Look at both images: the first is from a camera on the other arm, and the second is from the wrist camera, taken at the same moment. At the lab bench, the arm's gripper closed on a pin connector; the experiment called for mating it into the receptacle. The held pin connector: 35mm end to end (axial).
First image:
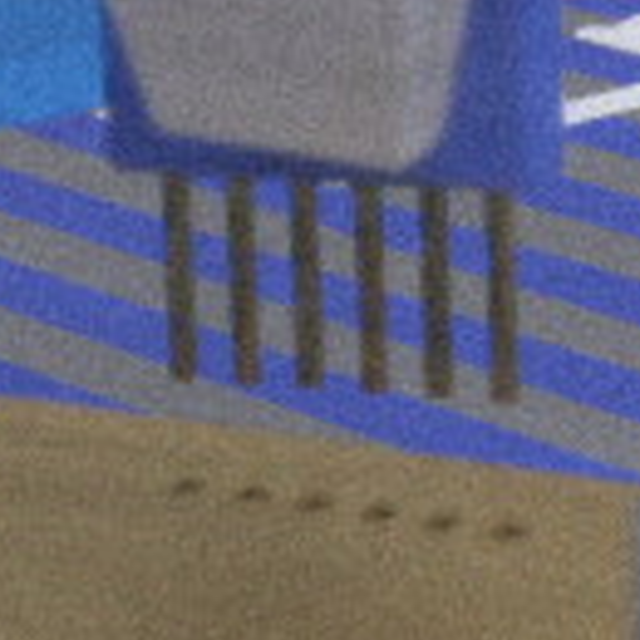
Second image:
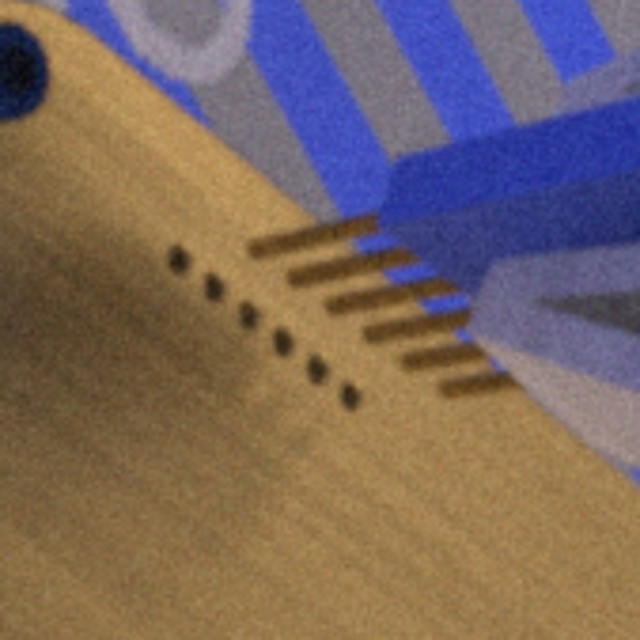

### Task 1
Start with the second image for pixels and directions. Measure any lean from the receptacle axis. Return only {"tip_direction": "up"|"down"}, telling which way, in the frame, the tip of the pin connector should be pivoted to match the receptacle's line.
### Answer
{"tip_direction": "up"}
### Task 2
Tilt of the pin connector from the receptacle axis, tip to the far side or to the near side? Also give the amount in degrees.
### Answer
0°
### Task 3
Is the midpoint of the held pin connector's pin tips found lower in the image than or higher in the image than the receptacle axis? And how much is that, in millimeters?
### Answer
0.1 mm higher
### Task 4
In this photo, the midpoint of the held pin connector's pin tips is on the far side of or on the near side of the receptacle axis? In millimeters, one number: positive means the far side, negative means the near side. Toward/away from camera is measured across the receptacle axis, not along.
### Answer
0.0
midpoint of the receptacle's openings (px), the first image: (344, 506)
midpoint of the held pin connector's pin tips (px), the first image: (342, 388)
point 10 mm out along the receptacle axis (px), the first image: (340, 242)
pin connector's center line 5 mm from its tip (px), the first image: (337, 252)
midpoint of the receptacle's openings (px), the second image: (268, 328)
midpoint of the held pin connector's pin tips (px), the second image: (351, 320)
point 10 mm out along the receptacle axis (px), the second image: (464, 316)
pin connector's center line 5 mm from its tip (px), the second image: (450, 302)
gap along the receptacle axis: 4.5 mm
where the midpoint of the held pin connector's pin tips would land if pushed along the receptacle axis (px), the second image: (268, 325)
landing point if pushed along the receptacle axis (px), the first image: (344, 505)
